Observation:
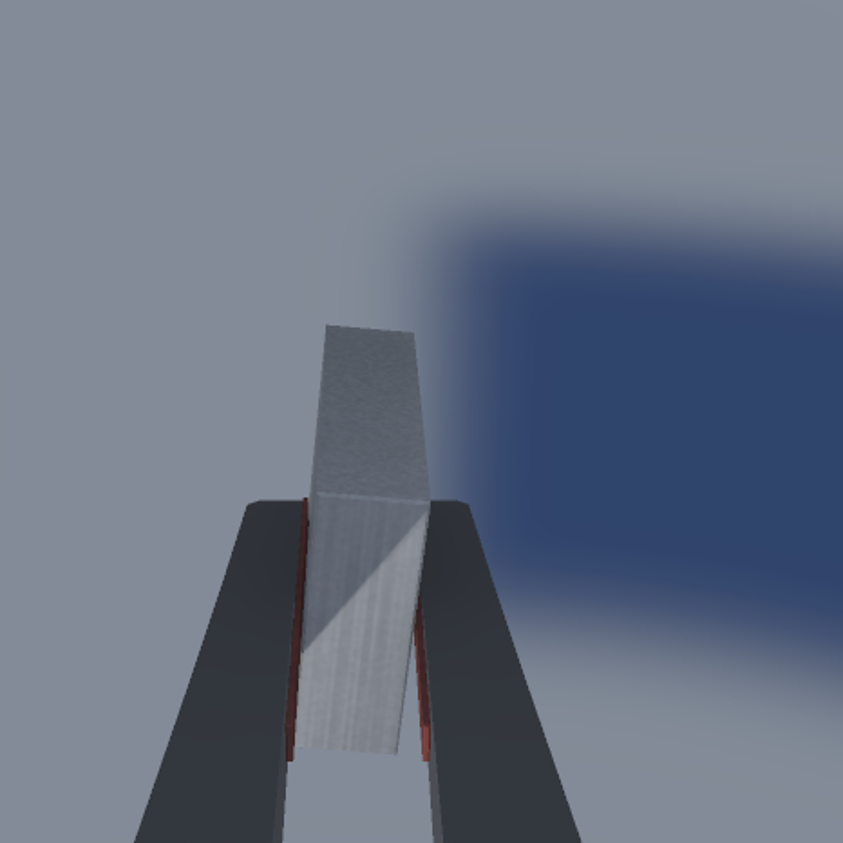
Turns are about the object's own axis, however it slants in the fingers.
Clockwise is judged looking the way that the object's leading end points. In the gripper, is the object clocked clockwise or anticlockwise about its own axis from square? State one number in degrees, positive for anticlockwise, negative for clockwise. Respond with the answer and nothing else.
-6
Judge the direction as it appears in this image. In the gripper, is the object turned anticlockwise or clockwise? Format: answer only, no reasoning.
clockwise
